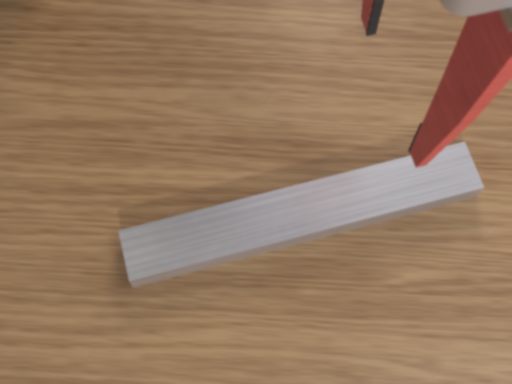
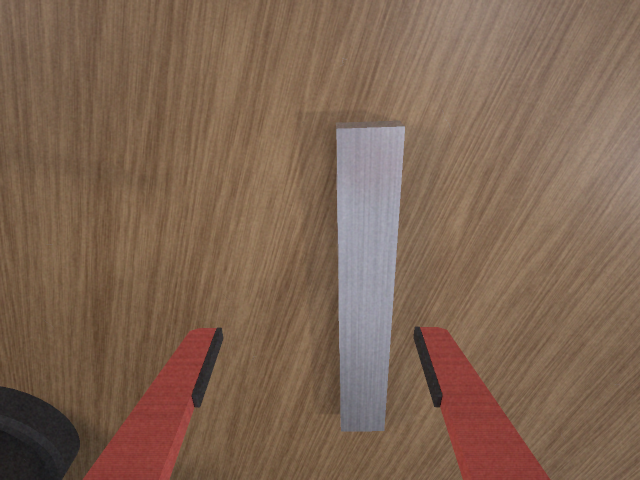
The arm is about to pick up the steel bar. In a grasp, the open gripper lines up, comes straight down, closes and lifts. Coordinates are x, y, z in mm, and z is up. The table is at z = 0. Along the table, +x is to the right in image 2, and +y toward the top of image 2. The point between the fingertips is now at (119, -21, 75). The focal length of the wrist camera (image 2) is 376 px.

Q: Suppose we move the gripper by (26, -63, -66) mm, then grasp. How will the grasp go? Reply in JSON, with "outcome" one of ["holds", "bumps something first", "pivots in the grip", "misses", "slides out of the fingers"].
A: {"outcome": "holds"}
